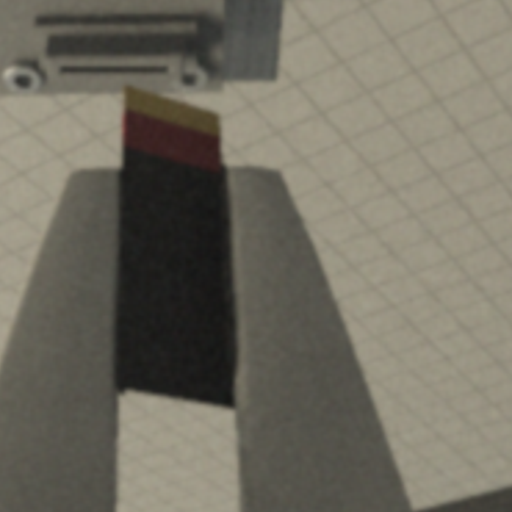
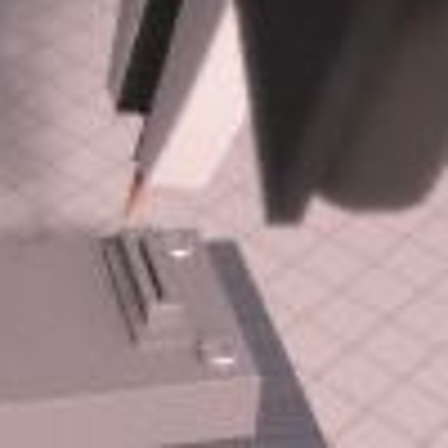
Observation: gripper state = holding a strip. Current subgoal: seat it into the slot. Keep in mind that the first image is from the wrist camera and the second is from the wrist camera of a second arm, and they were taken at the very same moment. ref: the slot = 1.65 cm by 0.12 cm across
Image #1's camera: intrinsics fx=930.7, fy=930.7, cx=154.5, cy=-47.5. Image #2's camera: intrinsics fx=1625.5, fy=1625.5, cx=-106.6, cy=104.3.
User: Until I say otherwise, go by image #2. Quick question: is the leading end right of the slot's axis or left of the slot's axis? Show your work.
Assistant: Leading end at [136, 201], slot at [149, 264]
Gap along the axis ≈ 6.6 mm
Pushed straight in, it lands at [134, 231]
Its miss has a component of 16.5 px left
Scale that way ≈ 6.04 px/mm
Offset = 16.5 / 6.04 = 2.7 mm
=> left
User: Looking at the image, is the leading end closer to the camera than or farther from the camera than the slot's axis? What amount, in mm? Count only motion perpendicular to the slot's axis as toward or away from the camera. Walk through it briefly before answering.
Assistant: Image #2: leading end at [136, 201], slot at [149, 264]
Image #1: leading end at [172, 100], slot at [115, 70]
Let g be the gap along the axis, d the offset away from image #2's camera, and s the offset to the right in image #2
s ≈ -2.7 mm
In image #2 it looks 10.3 mm out along the axis: 0.76 g + 0.65 d = 10.3
In image #1 it looks 8.6 mm across the axis (right is positive): 0.98 d - 0.19 s = 8.6
Solving: g = 6.5 mm, d = 8.3 mm
=> 8.3 mm farther
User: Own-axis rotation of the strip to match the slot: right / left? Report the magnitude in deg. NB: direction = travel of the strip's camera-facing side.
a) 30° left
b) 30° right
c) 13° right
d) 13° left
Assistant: b
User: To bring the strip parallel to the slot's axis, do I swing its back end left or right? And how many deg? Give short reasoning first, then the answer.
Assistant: Leading end at [136, 201]
10 mm back along its center line: [148, 153]
If it were straight, that would be at [138, 153]
The difference has a component of 9.5 px right
At about 6.17 px/mm, that's 9.5 / 6.17 = 1.5 mm
Its back end leans asin(1.5 / 10) = 9° that way, so its leading end points left
=> 9° left
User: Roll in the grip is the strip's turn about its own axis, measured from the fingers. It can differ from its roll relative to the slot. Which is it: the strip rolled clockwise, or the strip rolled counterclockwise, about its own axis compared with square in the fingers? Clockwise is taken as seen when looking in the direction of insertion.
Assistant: clockwise
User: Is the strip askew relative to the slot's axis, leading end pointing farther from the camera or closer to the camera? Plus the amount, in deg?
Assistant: 2° closer
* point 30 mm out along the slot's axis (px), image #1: [106, 240]
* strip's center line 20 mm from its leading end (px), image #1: [174, 228]
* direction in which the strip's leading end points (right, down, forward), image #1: [0.00, -0.74, 0.68]
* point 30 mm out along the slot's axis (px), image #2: [158, 117]
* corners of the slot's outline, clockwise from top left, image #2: [134, 233], [140, 232], [165, 297], [158, 298]
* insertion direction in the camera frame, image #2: [0.04, 0.82, 0.57]
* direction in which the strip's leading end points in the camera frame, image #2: [-0.12, 0.82, 0.56]
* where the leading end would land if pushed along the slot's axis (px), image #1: [172, 68]
